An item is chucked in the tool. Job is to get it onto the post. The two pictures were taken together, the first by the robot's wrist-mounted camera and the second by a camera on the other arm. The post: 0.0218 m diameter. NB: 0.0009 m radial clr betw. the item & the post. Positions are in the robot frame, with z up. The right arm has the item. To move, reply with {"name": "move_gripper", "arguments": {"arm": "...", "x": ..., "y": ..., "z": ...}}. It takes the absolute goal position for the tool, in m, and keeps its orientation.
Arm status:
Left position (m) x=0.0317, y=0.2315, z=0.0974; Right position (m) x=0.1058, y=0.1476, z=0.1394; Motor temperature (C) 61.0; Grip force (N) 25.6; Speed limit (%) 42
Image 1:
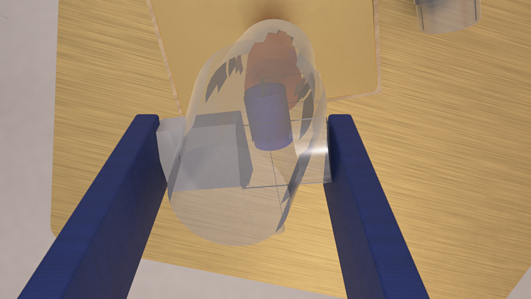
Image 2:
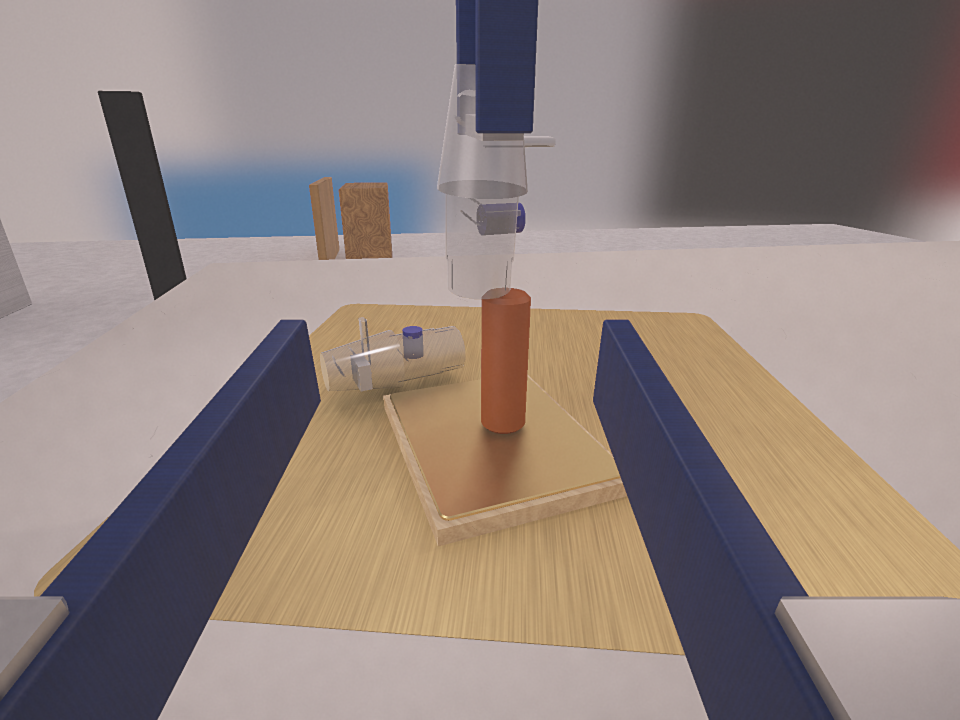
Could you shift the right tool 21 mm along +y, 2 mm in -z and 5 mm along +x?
{"name": "move_gripper", "arguments": {"arm": "right", "x": 0.1108, "y": 0.1686, "z": 0.1374}}
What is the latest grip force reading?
25.6 N
